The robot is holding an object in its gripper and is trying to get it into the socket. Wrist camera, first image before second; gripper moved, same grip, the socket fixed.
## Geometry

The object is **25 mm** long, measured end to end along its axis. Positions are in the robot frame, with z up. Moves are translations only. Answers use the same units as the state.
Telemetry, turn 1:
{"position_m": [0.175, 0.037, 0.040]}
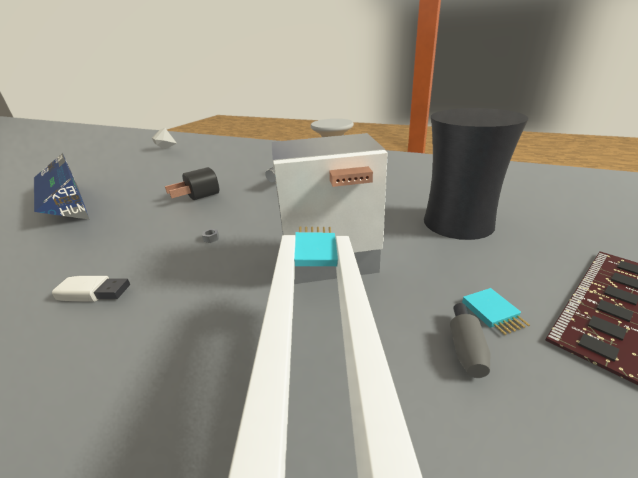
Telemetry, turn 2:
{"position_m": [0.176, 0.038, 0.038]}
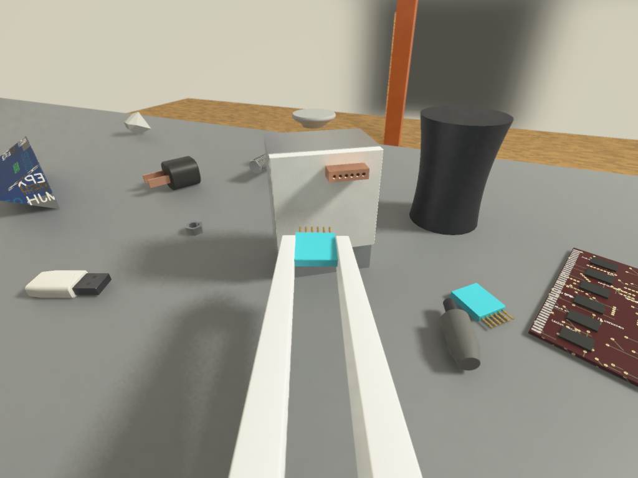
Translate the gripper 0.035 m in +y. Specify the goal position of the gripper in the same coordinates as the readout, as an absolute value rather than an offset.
[0.176, 0.073, 0.038]
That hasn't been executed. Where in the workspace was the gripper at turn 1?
[0.175, 0.037, 0.040]
